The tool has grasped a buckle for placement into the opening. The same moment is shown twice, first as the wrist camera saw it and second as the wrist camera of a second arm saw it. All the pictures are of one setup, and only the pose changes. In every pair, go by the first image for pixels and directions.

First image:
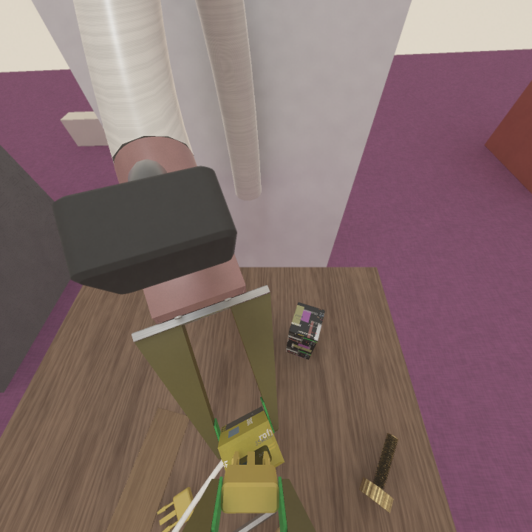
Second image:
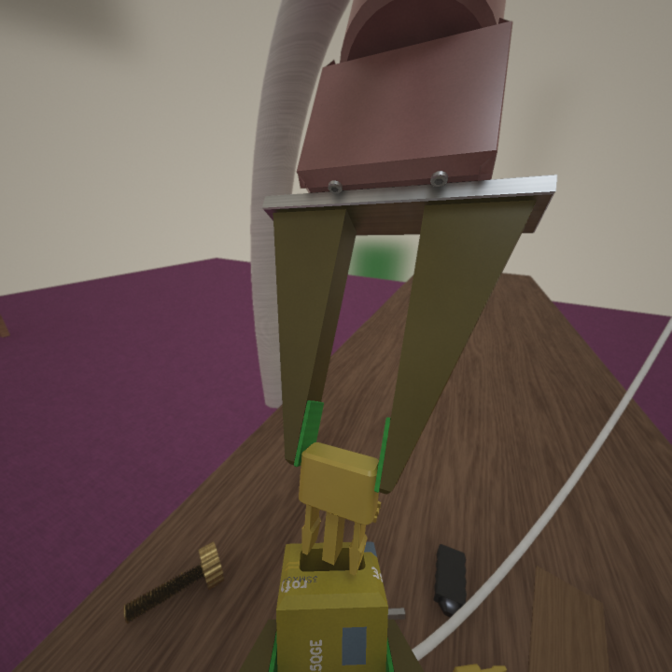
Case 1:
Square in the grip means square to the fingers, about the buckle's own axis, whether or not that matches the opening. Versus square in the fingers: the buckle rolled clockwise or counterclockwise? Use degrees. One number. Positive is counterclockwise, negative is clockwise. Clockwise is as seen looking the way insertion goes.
0
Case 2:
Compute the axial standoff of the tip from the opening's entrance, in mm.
4.5 mm

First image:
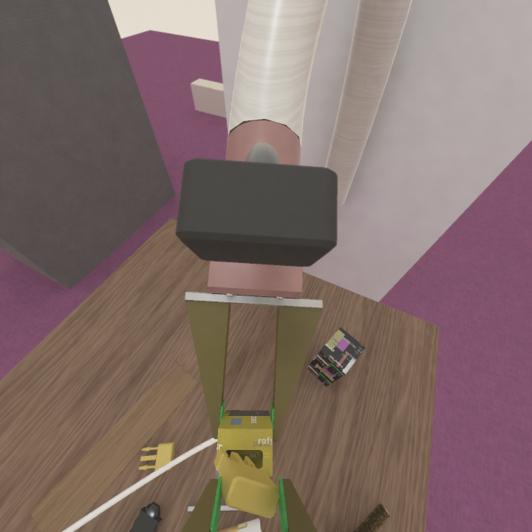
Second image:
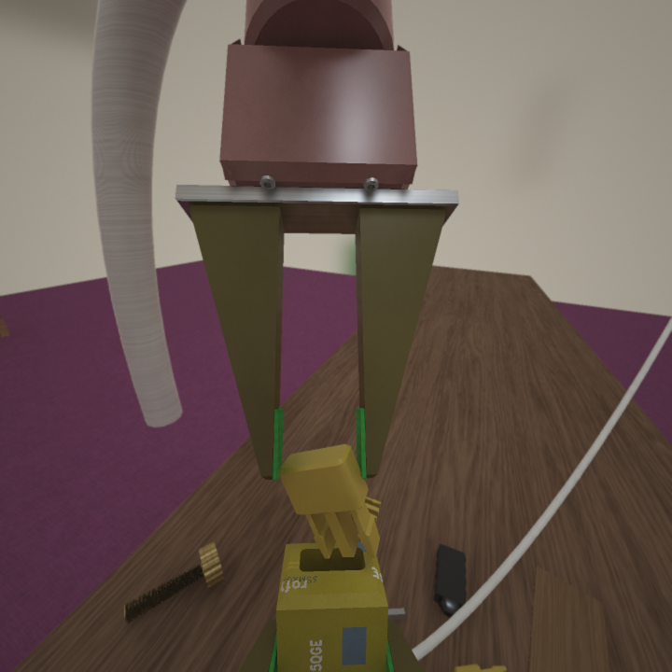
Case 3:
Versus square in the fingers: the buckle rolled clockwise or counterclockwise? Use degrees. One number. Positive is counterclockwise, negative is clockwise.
-24
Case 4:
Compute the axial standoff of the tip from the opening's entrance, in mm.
5.8 mm

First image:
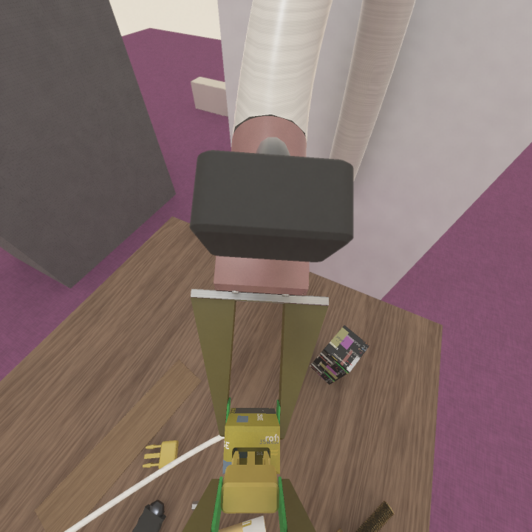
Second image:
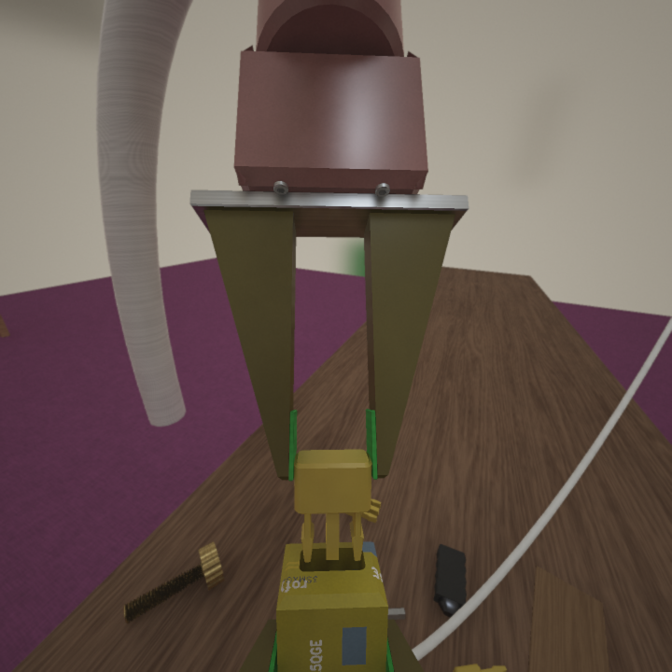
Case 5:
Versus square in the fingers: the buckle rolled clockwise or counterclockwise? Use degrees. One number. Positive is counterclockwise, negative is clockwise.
0
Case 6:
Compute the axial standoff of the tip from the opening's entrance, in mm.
2.7 mm

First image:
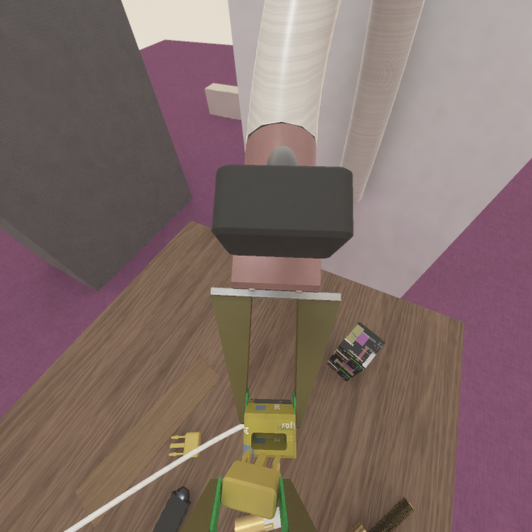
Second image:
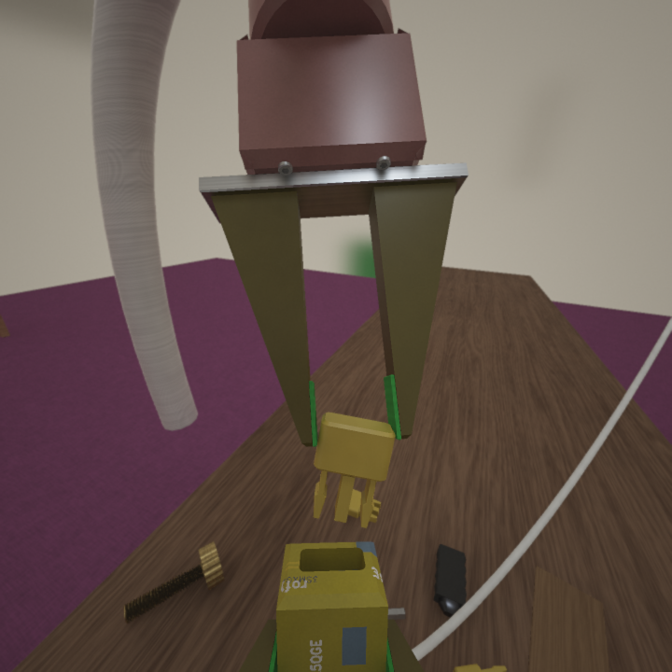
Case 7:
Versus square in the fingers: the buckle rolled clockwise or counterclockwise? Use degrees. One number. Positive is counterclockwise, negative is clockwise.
-5
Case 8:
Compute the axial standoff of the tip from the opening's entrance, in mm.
12.5 mm

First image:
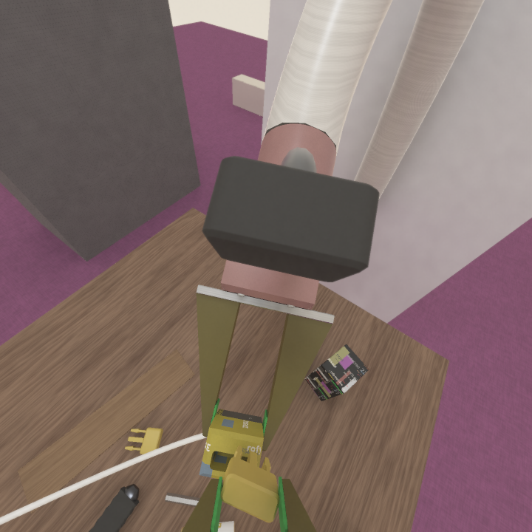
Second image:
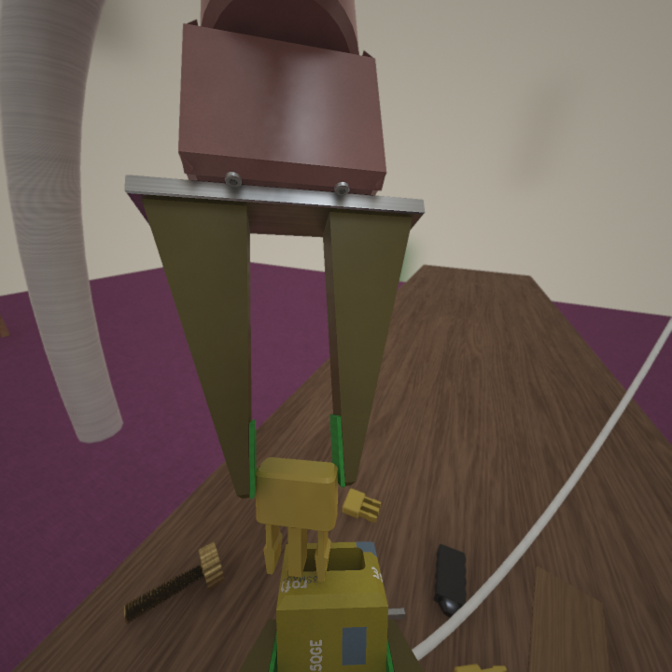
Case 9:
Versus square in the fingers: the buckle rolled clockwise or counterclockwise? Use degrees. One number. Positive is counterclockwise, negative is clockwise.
-21
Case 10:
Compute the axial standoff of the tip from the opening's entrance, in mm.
1.9 mm
